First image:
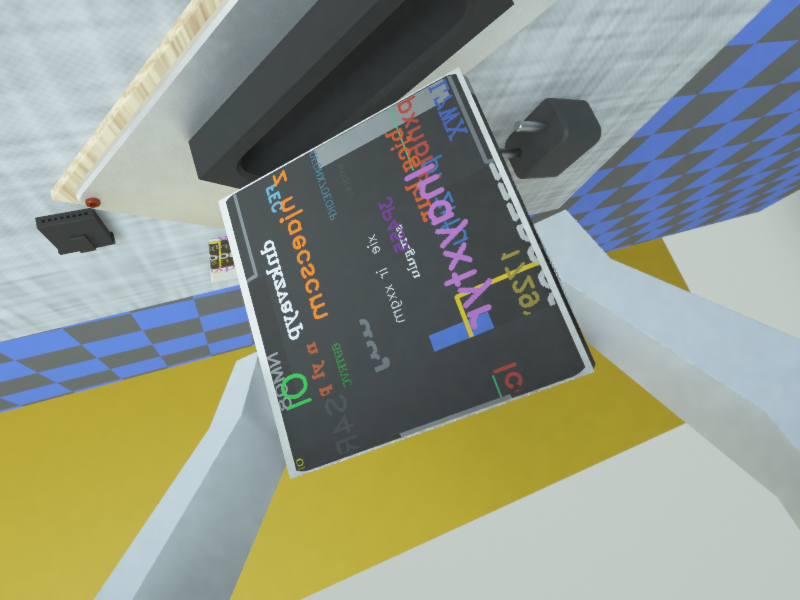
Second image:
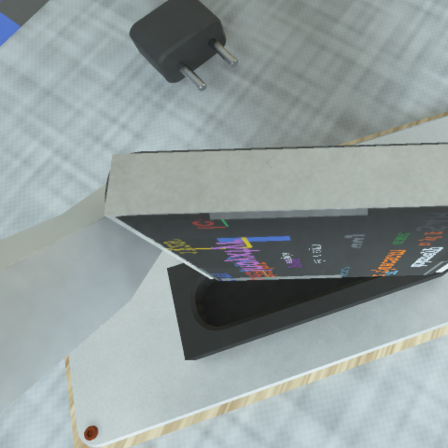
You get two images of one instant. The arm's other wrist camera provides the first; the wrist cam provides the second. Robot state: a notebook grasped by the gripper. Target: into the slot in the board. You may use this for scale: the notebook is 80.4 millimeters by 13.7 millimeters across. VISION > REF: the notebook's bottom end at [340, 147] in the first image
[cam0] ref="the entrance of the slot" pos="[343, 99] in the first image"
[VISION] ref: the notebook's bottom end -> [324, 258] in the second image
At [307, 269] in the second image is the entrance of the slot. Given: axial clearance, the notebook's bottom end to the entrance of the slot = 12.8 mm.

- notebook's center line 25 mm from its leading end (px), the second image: [324, 243]
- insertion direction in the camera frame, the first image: [-0.33, -0.91, 0.25]
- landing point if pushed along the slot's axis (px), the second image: [324, 265]
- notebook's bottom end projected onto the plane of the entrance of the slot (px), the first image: [327, 111]
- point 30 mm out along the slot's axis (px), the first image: [376, 186]
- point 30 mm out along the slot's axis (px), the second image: [304, 252]
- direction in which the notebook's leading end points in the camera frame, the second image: [0.01, 0.36, 0.93]

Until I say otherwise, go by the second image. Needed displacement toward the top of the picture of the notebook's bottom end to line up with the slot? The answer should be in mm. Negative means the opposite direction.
-1.4

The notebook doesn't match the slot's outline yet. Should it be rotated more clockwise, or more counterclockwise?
It should be rotated more counterclockwise.

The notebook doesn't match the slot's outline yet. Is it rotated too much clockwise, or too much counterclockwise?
It's rotated too much clockwise.
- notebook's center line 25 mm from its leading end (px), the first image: [366, 222]

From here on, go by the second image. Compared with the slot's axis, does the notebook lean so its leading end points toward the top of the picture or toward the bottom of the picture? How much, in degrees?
up, 1.3°

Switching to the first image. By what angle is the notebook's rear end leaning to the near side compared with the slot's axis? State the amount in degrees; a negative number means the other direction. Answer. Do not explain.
1.2
